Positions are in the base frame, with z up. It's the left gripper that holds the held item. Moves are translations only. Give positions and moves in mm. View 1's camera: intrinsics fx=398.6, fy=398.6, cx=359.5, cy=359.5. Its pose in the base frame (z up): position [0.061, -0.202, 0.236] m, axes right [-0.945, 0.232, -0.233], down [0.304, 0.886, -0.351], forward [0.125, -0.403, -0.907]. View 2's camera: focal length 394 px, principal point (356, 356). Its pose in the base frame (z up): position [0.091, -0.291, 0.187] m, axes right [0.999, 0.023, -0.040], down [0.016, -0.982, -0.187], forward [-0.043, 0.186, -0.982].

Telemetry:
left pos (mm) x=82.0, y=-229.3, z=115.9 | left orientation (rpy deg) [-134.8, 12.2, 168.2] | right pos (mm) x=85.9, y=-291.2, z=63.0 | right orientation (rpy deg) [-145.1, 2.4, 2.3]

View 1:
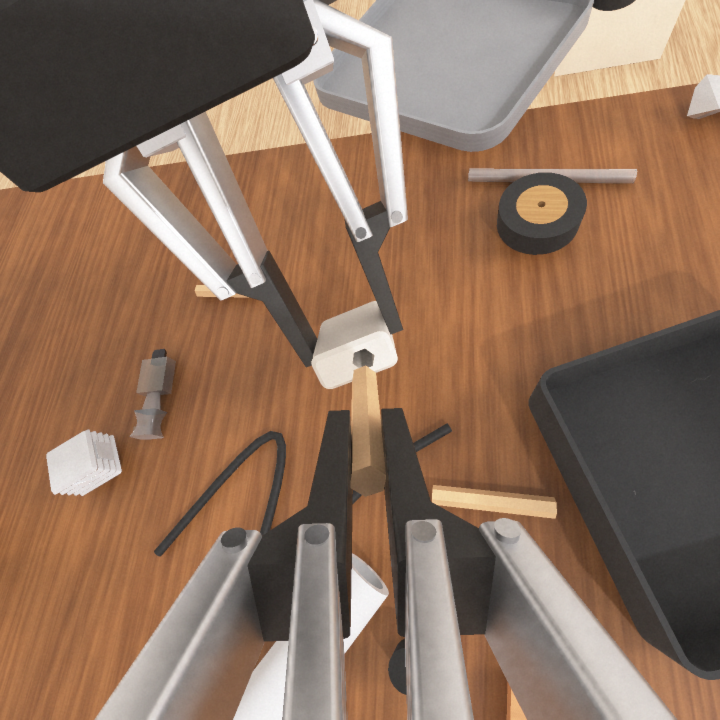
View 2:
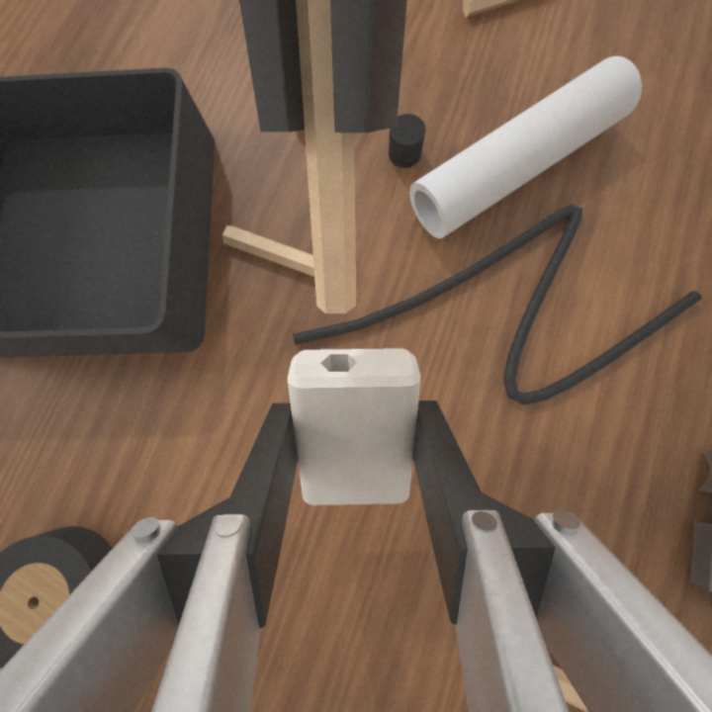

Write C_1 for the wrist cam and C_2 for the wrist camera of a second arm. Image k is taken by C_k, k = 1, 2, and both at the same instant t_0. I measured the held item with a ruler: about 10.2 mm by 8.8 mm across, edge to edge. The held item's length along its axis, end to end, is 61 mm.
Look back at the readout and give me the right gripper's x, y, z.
x=85.9, y=-291.2, z=63.0
